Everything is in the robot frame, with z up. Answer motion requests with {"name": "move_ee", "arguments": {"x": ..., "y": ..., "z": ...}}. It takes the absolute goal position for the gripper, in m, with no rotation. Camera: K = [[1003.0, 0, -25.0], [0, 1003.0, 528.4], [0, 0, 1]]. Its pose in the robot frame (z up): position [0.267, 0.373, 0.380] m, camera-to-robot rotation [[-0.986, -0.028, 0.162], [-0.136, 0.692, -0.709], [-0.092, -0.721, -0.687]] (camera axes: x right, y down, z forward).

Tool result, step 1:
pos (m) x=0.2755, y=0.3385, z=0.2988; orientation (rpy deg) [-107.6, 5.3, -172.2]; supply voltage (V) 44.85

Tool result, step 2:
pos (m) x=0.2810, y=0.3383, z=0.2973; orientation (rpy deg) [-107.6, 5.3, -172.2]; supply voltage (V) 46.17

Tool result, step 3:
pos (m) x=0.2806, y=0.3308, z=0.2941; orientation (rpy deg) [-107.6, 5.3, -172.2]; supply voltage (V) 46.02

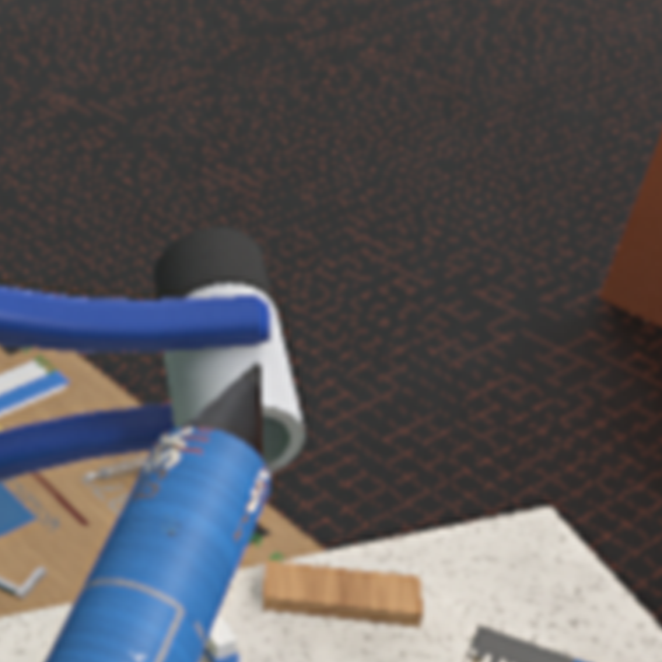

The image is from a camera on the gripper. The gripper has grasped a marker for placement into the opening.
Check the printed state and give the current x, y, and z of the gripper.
x=0.2806, y=0.3308, z=0.2941
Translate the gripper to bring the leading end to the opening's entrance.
{"name": "move_ee", "arguments": {"x": 0.2797, "y": 0.3151, "z": 0.2688}}
